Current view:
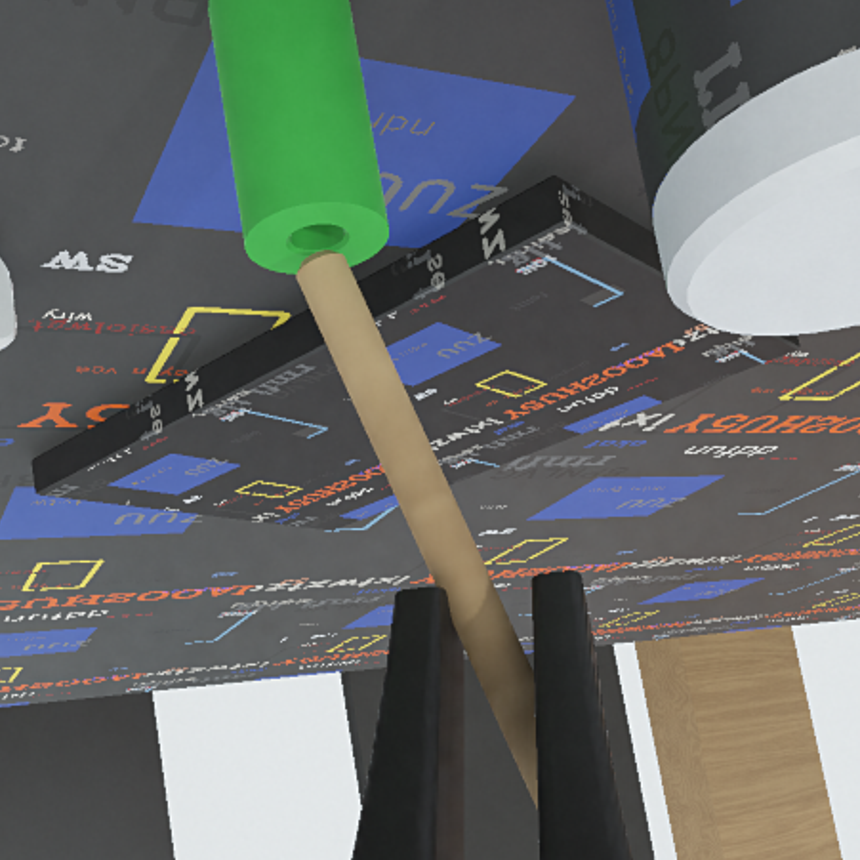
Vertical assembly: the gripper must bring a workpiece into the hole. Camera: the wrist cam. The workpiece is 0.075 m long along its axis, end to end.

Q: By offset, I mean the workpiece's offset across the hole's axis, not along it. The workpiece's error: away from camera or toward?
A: Away from the camera.
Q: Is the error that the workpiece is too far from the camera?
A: Yes
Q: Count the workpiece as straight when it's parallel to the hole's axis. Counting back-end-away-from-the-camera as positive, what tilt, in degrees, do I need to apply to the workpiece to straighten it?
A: -5.7 degrees
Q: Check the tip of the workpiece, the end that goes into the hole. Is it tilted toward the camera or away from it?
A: Toward the camera
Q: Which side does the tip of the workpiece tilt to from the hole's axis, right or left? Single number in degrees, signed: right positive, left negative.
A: -14.8
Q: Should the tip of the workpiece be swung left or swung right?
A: It should be swung right.
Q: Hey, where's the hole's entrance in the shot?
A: (317,240)
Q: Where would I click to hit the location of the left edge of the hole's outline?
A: (290,243)
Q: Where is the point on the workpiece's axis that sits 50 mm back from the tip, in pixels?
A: (480,620)
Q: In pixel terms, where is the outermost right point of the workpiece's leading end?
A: (332,252)
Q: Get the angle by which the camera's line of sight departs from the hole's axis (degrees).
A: 62.5°
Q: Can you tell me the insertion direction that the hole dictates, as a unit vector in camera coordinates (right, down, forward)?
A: [-0.18, -0.97, 0.15]
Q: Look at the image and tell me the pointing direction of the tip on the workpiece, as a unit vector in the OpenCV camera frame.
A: [-0.41, -0.91, 0.03]
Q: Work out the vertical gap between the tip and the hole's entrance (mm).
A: 2 mm
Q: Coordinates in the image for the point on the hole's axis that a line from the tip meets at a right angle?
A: (320,255)
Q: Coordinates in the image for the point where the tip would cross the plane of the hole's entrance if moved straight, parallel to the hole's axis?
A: (314,243)
